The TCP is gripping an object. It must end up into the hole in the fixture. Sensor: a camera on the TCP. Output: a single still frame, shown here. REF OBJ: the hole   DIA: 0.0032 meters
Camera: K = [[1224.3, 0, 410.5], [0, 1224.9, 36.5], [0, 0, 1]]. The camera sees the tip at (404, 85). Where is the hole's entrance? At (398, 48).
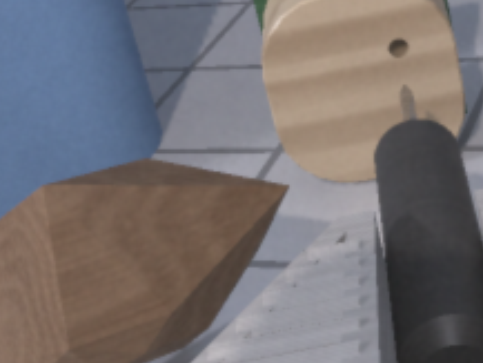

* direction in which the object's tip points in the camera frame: [-0.08, -0.40, 0.91]
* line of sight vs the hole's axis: 24 degrees
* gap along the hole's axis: 13.6 mm
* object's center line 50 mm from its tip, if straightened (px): (442, 294)
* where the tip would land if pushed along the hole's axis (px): (397, 46)

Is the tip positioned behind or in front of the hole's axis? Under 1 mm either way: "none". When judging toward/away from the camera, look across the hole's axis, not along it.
none

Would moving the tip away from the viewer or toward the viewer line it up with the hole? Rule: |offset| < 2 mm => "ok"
ok
